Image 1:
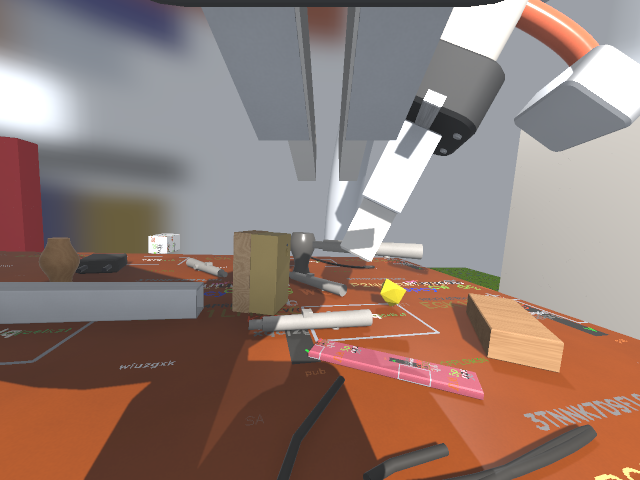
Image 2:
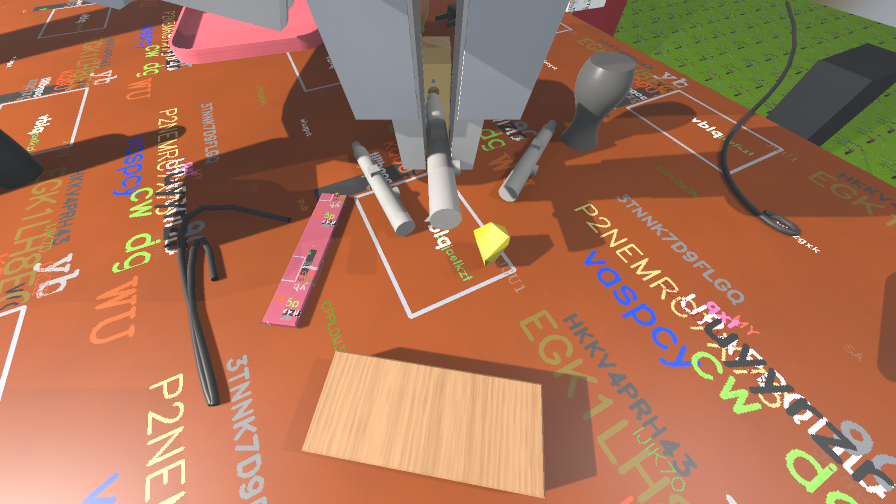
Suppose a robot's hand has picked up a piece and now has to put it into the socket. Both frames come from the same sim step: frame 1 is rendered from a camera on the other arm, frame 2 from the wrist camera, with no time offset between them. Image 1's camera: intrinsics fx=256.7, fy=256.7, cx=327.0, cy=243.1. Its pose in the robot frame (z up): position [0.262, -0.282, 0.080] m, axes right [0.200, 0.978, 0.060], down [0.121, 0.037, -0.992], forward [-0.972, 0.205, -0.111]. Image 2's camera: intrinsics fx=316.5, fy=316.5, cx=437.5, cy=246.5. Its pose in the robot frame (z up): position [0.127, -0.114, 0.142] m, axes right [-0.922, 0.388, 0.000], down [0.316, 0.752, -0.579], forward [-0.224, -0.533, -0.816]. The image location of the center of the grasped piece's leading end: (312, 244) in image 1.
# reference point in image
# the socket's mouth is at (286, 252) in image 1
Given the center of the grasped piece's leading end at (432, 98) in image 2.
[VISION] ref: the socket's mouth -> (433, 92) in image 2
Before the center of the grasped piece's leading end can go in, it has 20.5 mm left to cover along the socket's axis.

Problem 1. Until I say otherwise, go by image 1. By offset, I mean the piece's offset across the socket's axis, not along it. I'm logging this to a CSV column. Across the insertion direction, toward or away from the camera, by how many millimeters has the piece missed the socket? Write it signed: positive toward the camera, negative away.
1.7

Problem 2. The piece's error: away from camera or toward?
Toward the camera.

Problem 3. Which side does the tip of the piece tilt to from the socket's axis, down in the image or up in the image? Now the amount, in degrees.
Down, 0.8°

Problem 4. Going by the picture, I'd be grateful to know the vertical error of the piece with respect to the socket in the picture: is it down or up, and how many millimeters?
Up, 8.0 mm

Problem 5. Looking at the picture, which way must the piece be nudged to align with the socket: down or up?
Down

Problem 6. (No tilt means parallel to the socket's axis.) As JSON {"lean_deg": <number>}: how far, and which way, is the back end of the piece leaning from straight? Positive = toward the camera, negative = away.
{"lean_deg": -2.3}

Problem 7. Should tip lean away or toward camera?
away

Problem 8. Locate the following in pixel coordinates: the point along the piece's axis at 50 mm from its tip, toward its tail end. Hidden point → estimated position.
(380, 249)

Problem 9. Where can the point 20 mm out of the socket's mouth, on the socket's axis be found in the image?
(311, 255)

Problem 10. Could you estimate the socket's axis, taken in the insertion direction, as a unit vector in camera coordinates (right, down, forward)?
[-0.98, -0.08, 0.16]

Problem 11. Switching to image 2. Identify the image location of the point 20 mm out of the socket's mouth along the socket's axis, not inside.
(434, 112)

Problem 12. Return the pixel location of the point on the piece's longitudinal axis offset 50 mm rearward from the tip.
(440, 165)

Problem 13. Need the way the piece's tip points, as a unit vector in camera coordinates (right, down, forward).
[-0.07, -0.81, 0.58]

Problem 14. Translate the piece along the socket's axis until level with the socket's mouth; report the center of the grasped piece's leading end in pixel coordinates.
(432, 77)

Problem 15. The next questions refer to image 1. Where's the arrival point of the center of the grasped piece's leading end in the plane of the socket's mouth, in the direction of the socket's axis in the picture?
(286, 242)

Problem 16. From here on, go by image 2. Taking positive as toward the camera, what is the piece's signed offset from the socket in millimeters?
+8.2 mm

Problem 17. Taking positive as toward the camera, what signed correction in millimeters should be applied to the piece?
-8.2 mm
